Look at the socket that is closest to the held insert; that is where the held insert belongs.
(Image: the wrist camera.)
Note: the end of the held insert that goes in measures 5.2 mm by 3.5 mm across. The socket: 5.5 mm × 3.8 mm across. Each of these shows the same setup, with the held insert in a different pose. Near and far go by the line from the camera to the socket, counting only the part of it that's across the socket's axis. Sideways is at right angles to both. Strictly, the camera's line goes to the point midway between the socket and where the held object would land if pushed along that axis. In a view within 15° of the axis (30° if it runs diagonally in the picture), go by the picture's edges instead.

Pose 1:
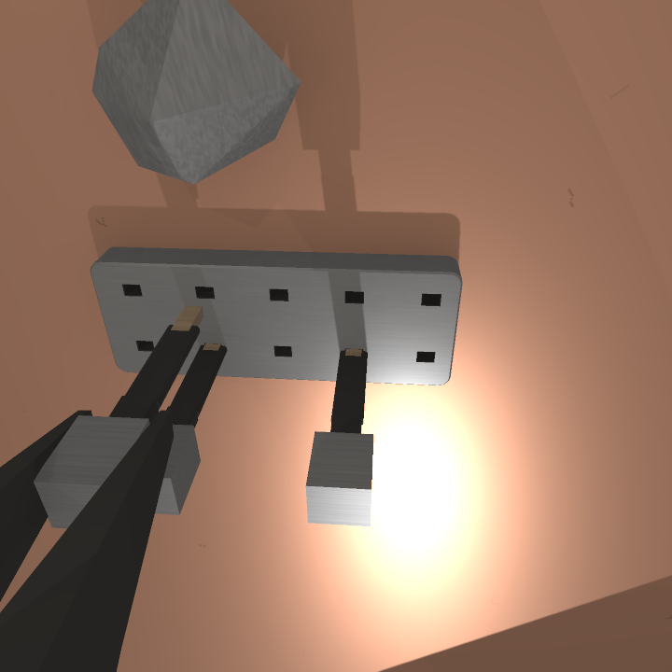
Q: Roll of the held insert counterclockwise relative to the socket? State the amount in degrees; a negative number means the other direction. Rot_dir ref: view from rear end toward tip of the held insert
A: 0

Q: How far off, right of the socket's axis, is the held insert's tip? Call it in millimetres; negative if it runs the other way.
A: 0.1

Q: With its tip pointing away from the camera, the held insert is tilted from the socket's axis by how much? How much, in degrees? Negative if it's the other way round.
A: 0
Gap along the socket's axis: 11.3 mm

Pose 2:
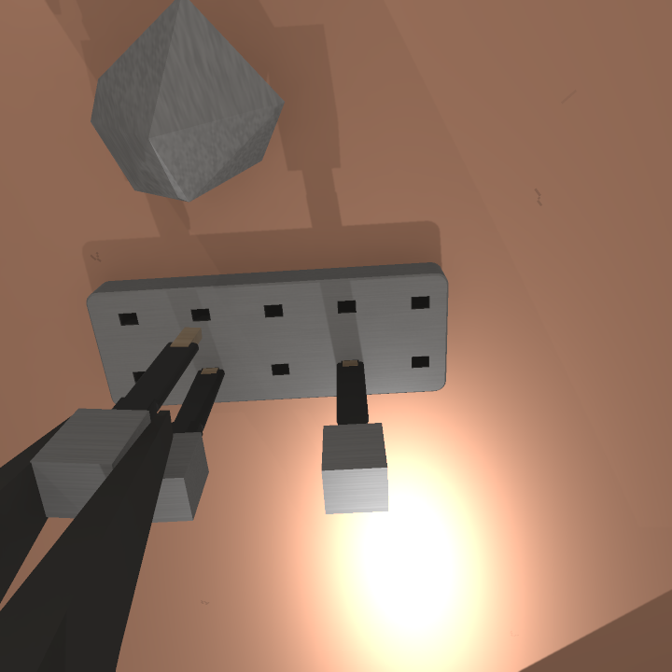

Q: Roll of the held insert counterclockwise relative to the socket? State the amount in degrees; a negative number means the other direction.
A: -3

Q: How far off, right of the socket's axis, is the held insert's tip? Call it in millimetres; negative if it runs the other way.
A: 0.7
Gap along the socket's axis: 11.3 mm

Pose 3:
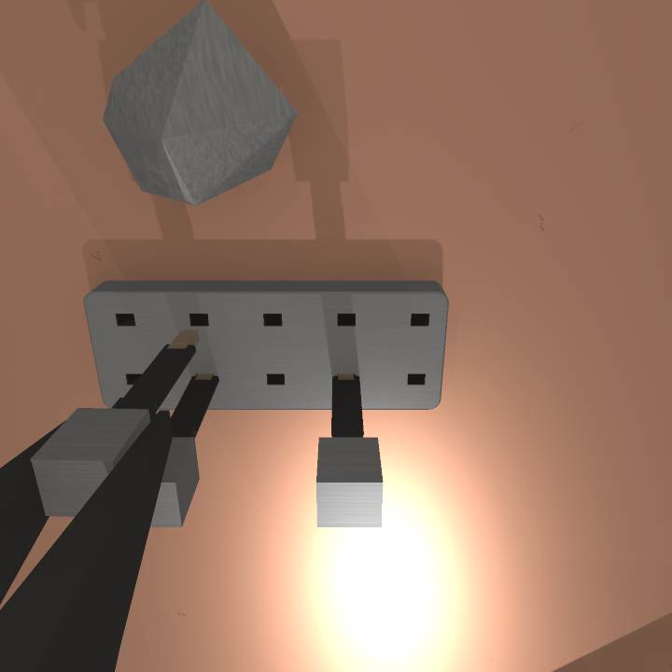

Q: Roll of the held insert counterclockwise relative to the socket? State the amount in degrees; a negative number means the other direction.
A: 0

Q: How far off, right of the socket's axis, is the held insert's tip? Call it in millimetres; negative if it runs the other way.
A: -0.7

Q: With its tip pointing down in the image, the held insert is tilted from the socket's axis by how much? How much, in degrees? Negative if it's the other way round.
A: 0
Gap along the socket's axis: 9.3 mm

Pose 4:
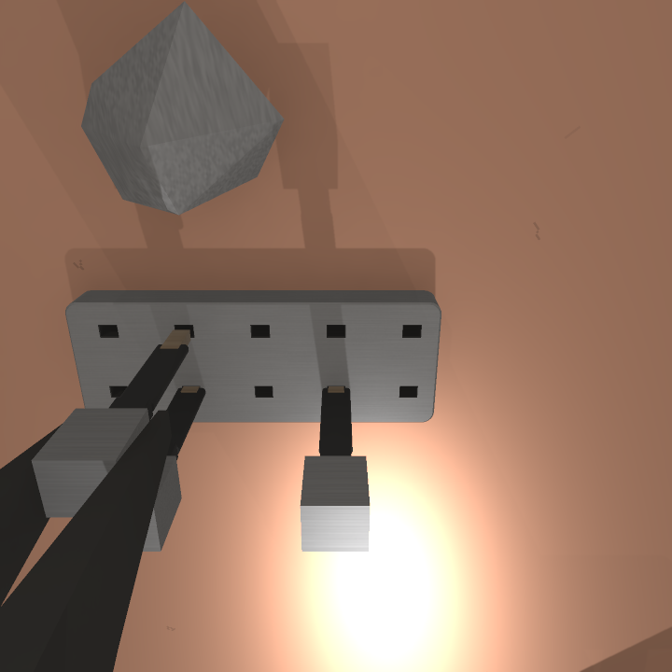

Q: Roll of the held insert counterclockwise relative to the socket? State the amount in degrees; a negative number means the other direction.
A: 0

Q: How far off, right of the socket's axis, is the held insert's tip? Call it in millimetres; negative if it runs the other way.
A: 0.0

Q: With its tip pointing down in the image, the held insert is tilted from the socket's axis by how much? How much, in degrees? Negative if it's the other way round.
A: 0
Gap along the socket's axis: 2.8 mm

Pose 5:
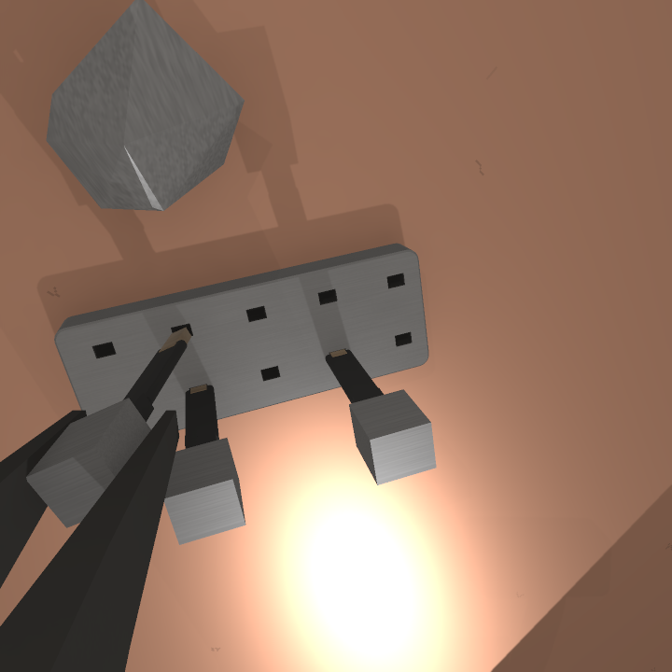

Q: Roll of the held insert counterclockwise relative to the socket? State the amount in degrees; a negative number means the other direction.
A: 16

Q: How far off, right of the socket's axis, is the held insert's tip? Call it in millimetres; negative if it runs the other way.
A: -0.1

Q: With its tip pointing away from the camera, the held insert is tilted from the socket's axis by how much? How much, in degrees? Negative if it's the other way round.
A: -5
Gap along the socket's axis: 2.7 mm

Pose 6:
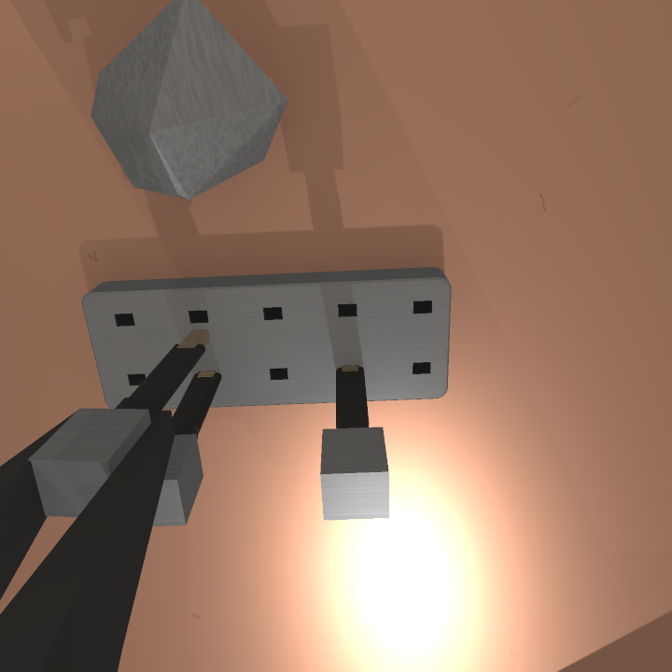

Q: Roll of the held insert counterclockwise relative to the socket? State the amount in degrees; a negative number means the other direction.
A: 0

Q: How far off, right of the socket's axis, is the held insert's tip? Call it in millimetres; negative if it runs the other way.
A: 3.6

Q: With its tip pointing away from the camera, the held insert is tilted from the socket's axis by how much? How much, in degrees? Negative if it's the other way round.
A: -3
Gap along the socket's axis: 7.7 mm

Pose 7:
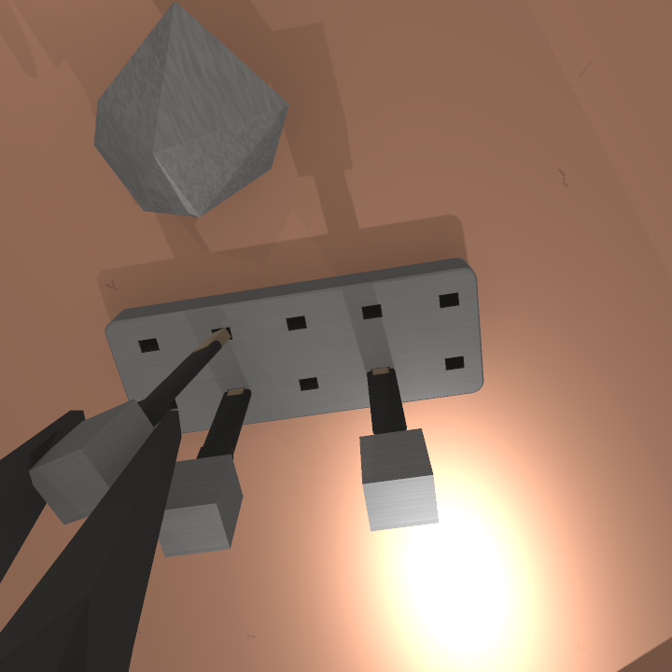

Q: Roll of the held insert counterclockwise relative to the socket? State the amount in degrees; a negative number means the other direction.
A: 19

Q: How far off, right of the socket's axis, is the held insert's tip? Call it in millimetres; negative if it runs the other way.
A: 0.0

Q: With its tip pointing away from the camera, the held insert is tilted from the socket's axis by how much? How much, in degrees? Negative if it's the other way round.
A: -6
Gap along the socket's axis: 3.6 mm

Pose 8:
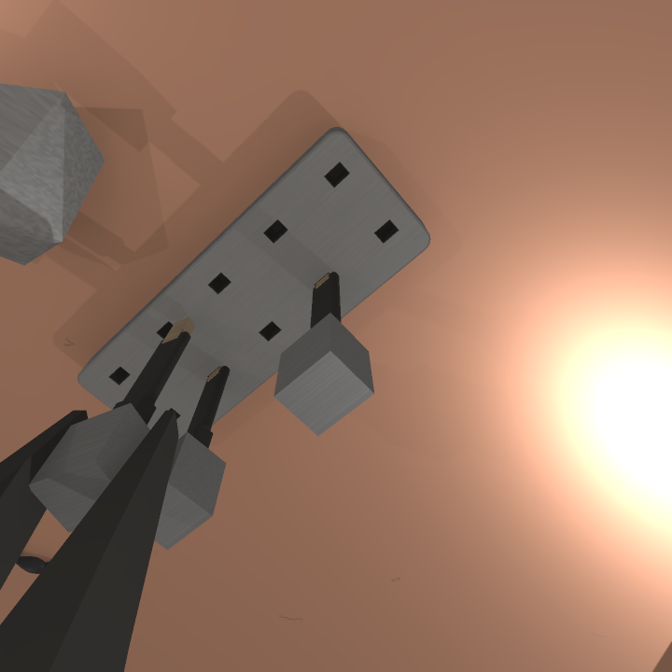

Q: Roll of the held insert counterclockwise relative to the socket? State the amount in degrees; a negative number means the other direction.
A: -18

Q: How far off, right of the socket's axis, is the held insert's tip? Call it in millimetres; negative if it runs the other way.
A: 3.5

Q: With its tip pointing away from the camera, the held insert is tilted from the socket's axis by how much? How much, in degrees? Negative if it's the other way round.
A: -3
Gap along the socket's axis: 2.9 mm
